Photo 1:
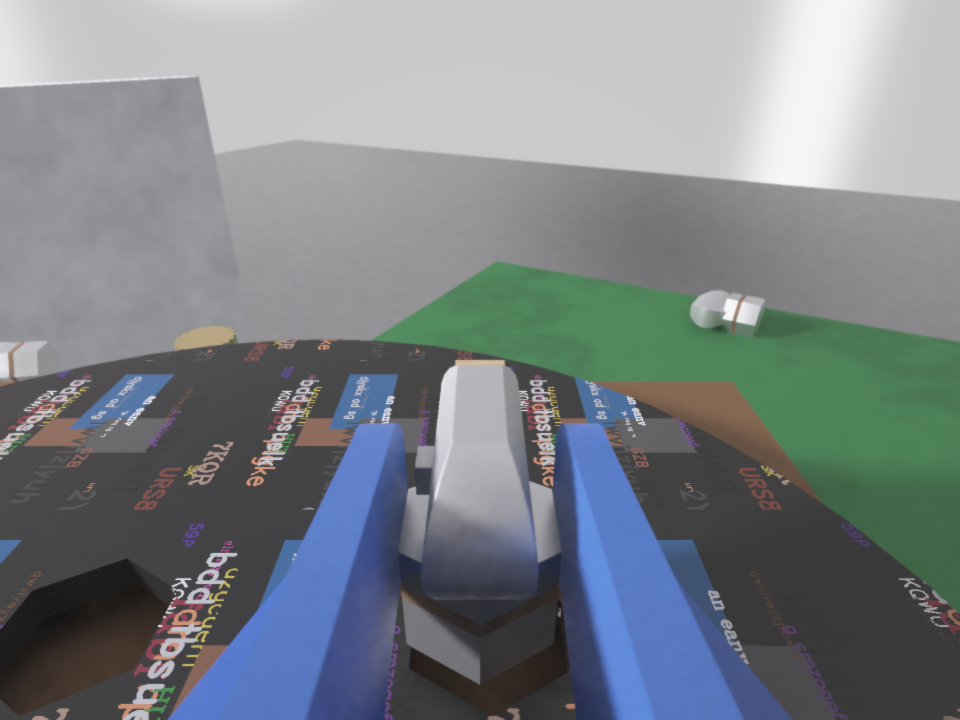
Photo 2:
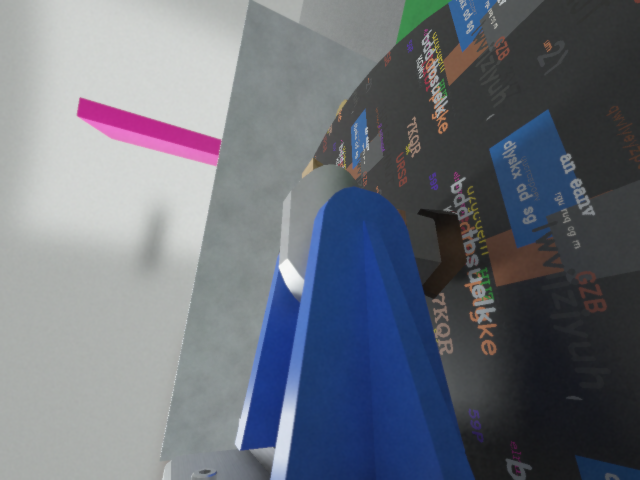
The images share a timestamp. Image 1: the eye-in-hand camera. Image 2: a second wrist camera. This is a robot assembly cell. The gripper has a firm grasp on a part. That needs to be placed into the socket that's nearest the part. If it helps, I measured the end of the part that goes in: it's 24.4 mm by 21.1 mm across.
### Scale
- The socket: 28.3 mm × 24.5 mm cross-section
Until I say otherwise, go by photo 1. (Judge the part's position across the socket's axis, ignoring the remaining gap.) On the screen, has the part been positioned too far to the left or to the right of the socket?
It has been positioned too far to the left.
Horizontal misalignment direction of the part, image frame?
left
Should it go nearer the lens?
No
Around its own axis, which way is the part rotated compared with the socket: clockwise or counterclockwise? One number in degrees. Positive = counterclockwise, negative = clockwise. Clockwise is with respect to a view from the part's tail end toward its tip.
0
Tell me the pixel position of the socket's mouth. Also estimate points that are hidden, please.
(490, 626)
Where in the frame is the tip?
(479, 612)
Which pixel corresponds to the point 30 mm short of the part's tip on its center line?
(479, 454)
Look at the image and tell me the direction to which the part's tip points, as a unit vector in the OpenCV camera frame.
[0.00, 0.88, 0.47]
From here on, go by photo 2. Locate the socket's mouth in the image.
(426, 251)
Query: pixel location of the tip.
(411, 253)
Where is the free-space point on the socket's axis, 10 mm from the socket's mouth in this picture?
(399, 245)
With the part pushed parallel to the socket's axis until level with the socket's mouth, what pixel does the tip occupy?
(422, 255)
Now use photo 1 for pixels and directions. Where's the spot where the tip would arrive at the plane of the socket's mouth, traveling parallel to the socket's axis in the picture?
(479, 631)
